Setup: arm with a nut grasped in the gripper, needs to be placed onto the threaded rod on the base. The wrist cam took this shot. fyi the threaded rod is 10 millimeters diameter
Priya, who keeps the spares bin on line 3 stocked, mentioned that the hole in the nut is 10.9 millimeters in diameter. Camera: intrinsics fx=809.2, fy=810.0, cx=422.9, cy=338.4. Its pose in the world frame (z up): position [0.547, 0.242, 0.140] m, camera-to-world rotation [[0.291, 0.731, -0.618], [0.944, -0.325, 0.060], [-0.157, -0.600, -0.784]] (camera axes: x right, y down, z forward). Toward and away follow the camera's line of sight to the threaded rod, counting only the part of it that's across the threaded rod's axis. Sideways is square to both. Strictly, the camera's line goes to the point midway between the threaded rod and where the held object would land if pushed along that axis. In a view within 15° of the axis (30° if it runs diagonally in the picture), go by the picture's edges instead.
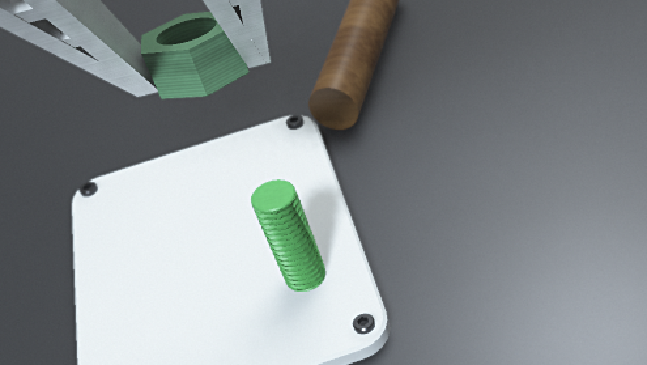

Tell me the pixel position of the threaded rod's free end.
(272, 194)
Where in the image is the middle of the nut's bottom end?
(204, 77)
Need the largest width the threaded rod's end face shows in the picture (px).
46
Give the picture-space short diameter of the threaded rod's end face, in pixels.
29
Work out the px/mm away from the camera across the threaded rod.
3.1
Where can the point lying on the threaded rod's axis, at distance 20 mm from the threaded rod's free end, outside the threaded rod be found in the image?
(240, 115)
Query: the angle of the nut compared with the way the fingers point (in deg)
48
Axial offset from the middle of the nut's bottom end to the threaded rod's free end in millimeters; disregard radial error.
29 mm
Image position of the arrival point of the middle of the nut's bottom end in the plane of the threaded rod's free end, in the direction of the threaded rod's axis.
(255, 196)
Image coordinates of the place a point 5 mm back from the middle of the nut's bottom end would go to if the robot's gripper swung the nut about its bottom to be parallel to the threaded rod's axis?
(193, 52)
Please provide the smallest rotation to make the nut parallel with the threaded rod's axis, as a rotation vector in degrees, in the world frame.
[1, 10, 0]
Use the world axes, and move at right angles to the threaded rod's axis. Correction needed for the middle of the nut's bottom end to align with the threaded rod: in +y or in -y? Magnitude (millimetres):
3 mm +y
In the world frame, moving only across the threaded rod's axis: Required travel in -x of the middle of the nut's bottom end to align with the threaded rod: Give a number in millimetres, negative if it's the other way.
-1
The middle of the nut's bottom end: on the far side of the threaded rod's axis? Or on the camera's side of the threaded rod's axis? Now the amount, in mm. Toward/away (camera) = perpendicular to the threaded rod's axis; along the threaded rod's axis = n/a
1 mm to the far side
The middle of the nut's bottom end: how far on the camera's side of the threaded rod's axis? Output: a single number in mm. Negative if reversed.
-1
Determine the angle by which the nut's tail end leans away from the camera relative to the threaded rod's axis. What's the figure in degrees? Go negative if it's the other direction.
10
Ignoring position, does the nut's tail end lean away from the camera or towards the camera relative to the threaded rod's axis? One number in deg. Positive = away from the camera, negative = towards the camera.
10
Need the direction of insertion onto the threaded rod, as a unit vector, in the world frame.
[0.00, 0.00, -1.00]
